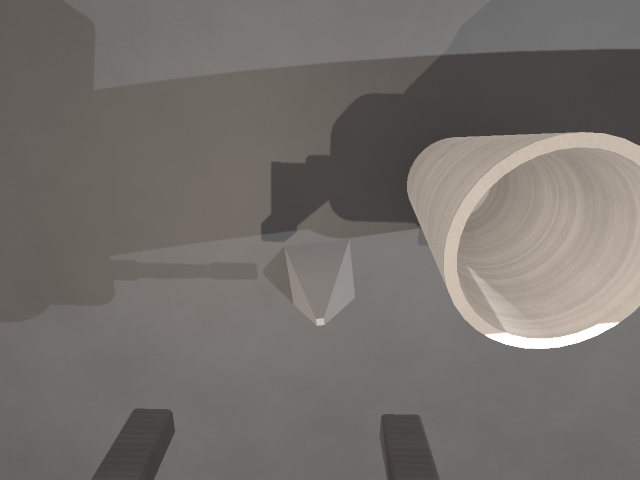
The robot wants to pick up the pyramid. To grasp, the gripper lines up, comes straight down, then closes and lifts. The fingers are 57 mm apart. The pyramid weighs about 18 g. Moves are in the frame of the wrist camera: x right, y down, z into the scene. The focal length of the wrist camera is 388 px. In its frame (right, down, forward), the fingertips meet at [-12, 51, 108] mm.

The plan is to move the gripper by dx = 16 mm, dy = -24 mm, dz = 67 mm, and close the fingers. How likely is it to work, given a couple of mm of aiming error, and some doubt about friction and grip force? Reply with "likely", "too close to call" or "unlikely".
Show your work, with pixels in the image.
Open fingertips: [266, 297] and [393, 300]
Their height above the table: 31 mm
Way in: clear.
The fingers overlap it by 17 mm from their tips.
Width at the pads: 13 mm
Once gripped, the pads press on it about 20° from head-on.
Weight: about 18 g
Center of mass: [320, 283], 2 mm horizontally from the middle of where it's gripped
The pads can hold that.
Answer: likely

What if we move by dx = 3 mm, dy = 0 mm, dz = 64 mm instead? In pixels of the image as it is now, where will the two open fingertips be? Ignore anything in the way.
[234, 353] and [363, 356]

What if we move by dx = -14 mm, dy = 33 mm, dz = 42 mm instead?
[178, 456] and [326, 459]

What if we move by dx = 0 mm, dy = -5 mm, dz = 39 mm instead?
[212, 360] and [364, 363]

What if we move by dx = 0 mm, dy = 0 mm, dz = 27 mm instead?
[203, 385] and [368, 388]

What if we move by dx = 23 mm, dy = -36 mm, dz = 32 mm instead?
[271, 278] and [430, 282]

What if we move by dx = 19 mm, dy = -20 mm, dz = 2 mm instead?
[245, 346] and [446, 351]
